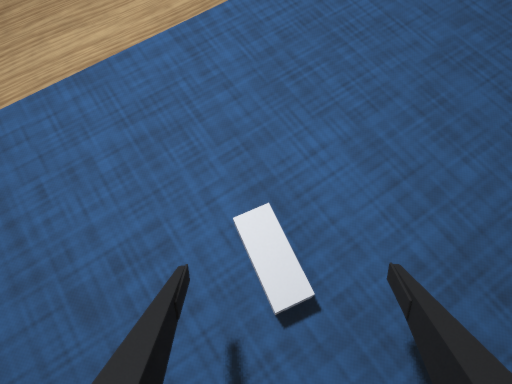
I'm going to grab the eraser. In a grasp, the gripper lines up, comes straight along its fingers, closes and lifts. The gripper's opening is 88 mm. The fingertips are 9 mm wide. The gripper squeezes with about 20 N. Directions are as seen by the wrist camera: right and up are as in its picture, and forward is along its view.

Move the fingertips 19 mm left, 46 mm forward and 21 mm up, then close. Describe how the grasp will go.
It slips out as the fingers close.

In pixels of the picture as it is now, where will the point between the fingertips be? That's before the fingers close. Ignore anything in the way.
(248, 216)
